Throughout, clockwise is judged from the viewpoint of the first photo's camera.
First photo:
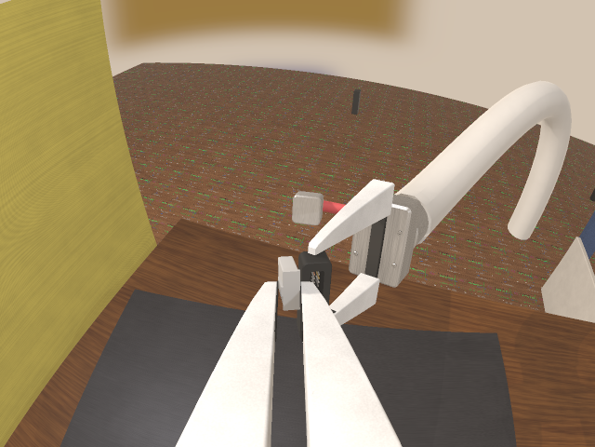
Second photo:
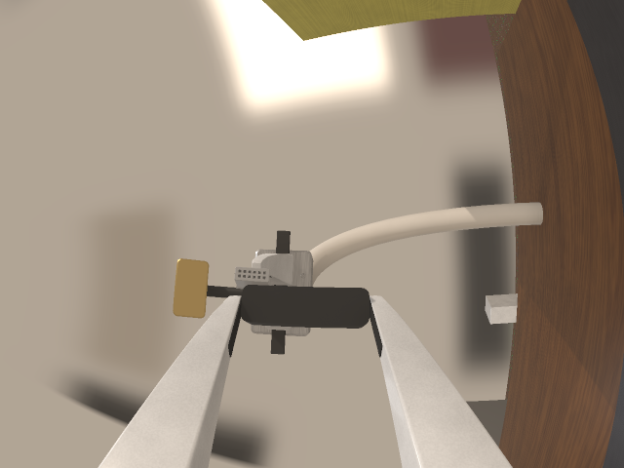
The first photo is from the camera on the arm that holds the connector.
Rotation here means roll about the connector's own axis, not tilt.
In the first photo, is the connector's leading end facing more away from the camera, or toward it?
Away
